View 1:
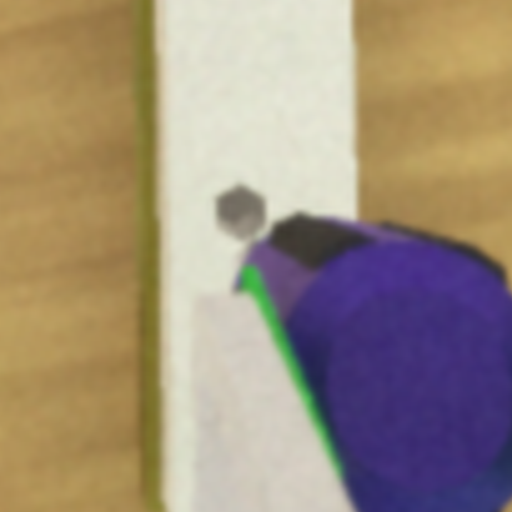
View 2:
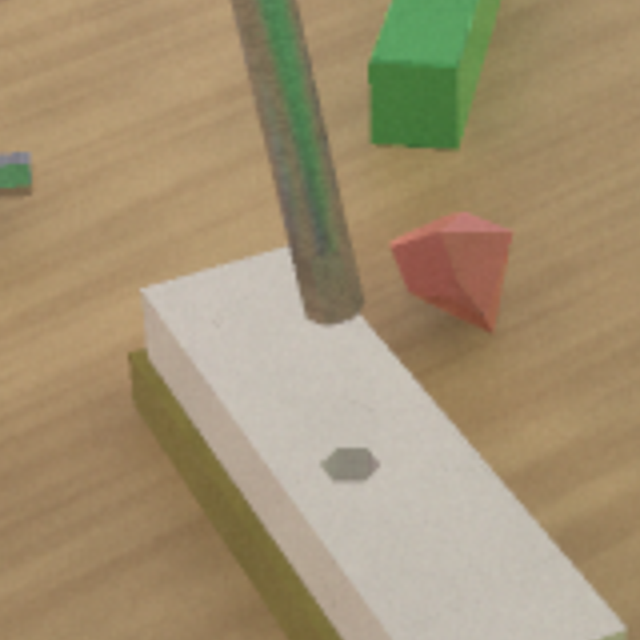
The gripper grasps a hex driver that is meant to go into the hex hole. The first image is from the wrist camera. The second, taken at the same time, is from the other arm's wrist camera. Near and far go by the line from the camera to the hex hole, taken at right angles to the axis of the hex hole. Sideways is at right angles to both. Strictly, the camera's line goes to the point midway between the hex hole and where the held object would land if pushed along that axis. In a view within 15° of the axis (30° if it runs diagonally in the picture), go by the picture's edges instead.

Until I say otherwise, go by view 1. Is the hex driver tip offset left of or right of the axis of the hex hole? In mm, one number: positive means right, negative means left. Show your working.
Tip at (260, 268), hex hole at (240, 212)
Gap along the axis ≈ 25.0 mm
Pushed straight in, it lands at (231, 216)
Its miss has a component of 9.7 px left
Scale that way ≈ 7.23 px/mm
Offset = 9.7 / 7.23 = 1.3 mm
Final answer: -1.3

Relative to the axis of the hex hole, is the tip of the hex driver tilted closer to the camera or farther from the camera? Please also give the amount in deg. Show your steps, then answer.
Tip at (260, 268)
50 mm back along its center line: (294, 294)
If it were straight, that would be at (339, 406)
The difference has a component of 114.6 px closer to the camera
At about 9.8 px/mm, that's 114.6 / 9.8 = 11.7 mm
Its rear end leans asin(11.7 / 50) = 14° that way, so its tip points farther from the camera
Final answer: 14 degrees farther

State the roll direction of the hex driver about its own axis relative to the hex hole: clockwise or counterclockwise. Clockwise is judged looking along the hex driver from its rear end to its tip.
counterclockwise
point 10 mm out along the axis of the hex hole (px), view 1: (252, 232)
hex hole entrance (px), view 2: (350, 464)
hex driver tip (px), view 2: (336, 314)
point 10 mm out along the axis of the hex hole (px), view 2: (348, 404)
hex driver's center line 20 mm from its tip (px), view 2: (302, 170)
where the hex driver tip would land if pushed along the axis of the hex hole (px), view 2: (343, 469)

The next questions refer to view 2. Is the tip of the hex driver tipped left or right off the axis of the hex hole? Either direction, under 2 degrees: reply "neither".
right

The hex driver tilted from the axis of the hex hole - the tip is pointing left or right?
right
